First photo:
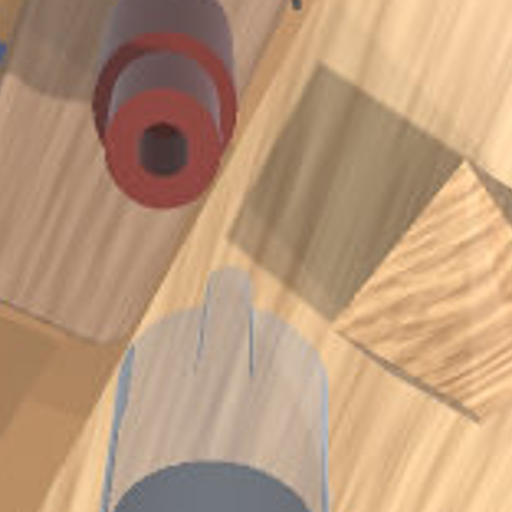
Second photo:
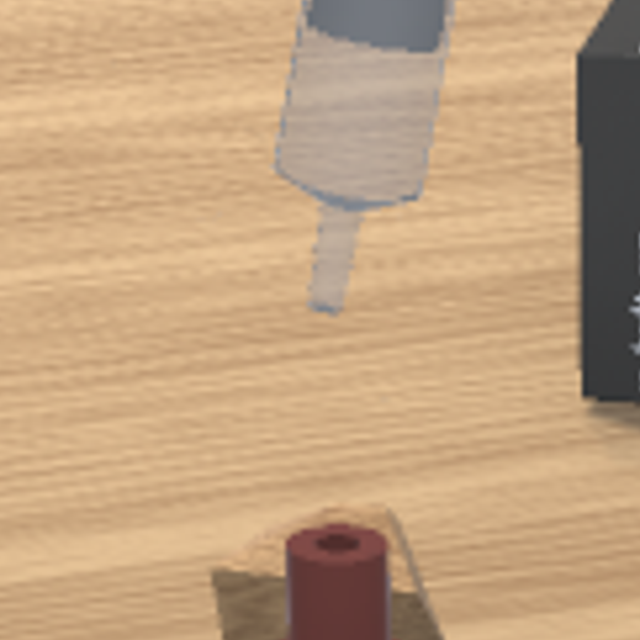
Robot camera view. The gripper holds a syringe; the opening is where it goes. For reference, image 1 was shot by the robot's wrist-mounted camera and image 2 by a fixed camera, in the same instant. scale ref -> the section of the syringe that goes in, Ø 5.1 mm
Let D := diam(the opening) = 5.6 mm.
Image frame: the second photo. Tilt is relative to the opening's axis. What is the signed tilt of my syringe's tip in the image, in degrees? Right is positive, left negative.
-11.0°

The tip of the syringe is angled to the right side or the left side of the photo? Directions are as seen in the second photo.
It is angled to the left side.

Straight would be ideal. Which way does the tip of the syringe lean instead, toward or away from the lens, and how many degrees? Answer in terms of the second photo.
Toward the lens, 4.5°

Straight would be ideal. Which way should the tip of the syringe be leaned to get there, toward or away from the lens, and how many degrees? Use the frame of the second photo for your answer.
Away from the lens, 4.5°

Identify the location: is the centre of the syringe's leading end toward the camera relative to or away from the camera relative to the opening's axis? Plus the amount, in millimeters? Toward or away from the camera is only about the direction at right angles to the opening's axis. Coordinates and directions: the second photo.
away, 7.5 mm
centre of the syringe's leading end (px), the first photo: (229, 285)
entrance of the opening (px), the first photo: (162, 150)
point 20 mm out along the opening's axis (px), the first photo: (158, 221)
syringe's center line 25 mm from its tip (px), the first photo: (217, 467)
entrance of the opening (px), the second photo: (337, 543)
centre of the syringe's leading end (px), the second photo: (324, 308)
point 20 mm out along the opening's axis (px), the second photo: (334, 379)
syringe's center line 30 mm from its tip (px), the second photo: (368, 63)
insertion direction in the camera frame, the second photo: [0.02, 1.00, 0.09]
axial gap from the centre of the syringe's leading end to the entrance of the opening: 26.2 mm
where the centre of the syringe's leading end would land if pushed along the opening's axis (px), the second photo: (328, 520)
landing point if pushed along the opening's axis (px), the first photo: (225, 185)

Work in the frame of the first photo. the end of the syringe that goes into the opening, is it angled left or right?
right

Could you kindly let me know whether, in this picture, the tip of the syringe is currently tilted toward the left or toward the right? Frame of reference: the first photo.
The tip is tilted toward the right.
